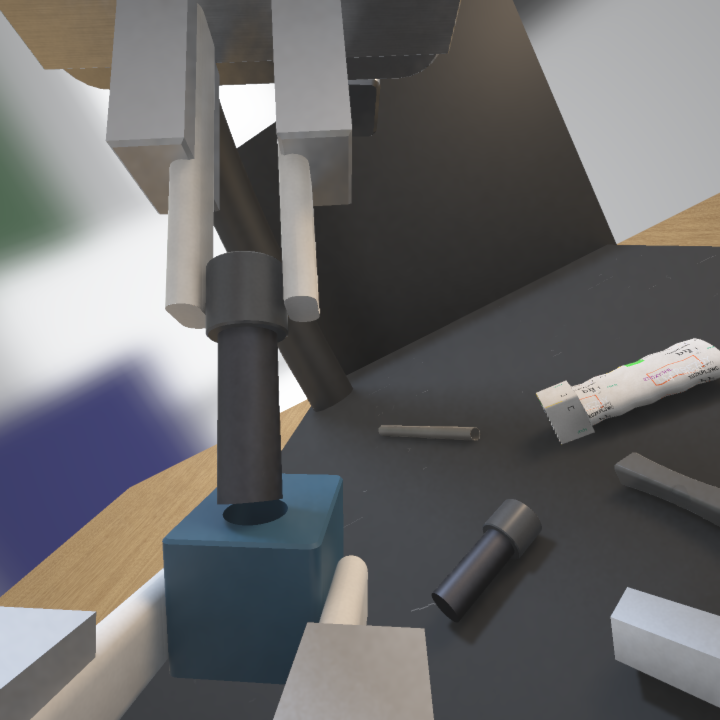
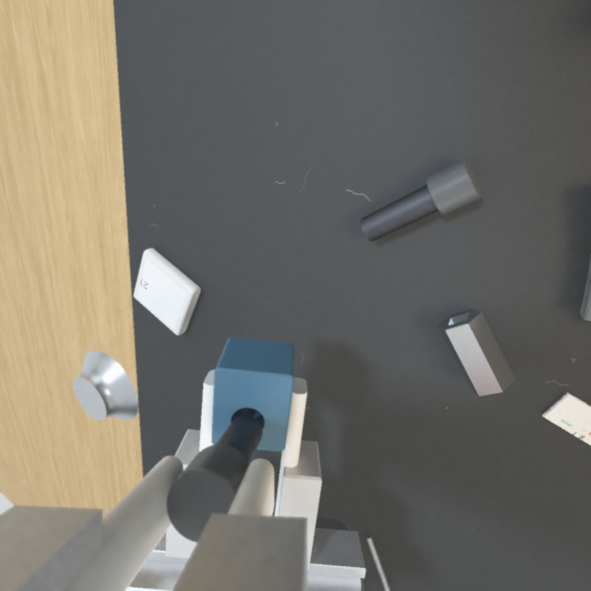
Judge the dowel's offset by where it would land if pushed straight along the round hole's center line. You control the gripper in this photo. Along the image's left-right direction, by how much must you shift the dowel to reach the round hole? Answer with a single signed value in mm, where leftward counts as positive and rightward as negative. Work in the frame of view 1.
-1 mm

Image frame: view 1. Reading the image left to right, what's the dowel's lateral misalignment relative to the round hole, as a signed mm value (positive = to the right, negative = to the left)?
-1 mm

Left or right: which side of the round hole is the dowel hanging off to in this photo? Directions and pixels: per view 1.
left

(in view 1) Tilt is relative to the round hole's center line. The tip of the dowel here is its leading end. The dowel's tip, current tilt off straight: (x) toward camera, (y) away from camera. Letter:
x

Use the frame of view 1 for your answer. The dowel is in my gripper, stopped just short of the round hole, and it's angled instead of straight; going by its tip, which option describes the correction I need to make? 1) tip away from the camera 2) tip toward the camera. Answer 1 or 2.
1

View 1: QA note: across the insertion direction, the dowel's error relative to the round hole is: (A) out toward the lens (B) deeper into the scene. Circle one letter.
A
